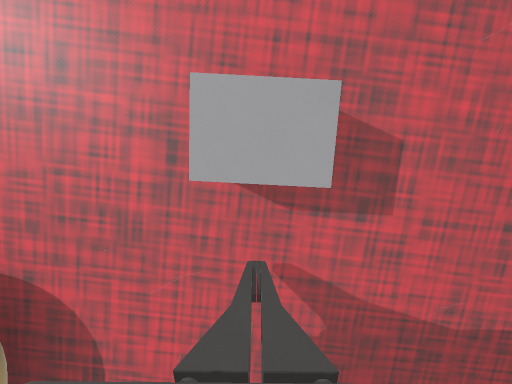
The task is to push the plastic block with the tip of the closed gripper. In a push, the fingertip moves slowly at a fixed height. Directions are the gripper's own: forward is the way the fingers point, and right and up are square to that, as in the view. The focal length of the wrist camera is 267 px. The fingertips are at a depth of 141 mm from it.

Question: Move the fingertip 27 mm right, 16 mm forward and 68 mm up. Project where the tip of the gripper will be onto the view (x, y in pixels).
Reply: (312, 128)

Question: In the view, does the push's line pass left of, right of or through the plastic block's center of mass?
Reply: Right of it

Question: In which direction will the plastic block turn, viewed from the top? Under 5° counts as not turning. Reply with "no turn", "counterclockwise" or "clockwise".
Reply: counterclockwise
